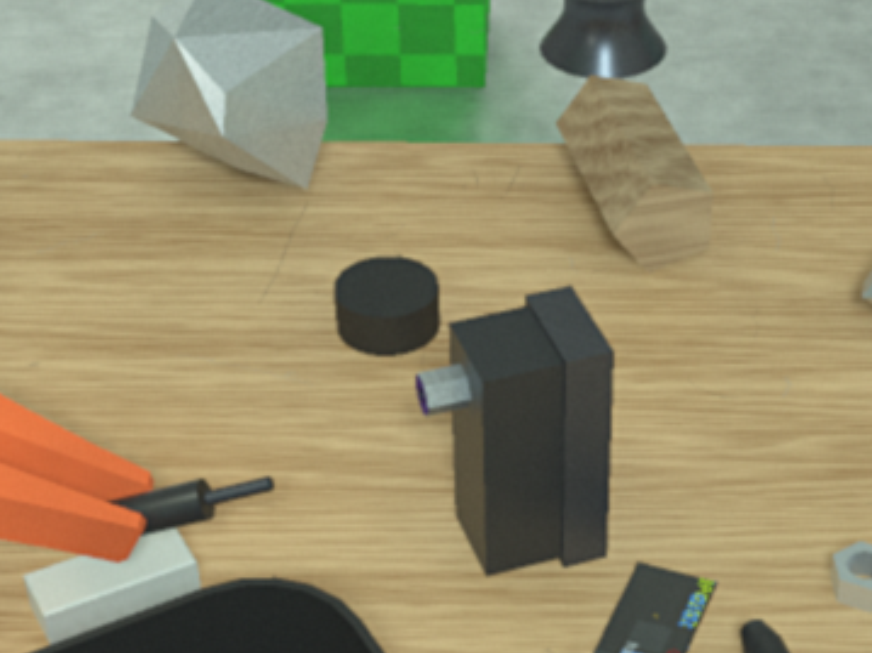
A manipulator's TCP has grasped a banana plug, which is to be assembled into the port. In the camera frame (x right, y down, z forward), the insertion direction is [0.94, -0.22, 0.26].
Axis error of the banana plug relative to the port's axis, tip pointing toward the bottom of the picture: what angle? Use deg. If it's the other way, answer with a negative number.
-1
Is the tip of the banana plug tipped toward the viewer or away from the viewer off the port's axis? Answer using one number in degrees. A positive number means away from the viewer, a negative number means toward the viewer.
-27
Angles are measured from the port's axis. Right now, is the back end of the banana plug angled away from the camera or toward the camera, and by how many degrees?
Away from the camera, 27 degrees
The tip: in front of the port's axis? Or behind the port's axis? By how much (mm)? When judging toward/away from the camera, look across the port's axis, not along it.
Hard to tell from this view: somewhere between 9.0 mm behind and 22.0 mm behind. A closer look or another angle would help.
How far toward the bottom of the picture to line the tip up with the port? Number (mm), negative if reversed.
-13.0
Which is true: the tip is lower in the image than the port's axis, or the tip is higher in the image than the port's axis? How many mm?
Lower, 13.0 mm
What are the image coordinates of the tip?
(272, 483)
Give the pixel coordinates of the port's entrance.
(421, 395)
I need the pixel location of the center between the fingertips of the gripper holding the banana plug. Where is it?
(141, 519)
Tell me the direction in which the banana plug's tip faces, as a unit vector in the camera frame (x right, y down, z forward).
[0.95, -0.23, -0.21]
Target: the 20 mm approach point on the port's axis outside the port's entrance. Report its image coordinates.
(344, 412)
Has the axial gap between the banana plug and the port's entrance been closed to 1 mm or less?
No
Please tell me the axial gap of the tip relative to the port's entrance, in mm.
39.6 mm
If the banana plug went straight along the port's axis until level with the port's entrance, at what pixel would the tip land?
(423, 447)
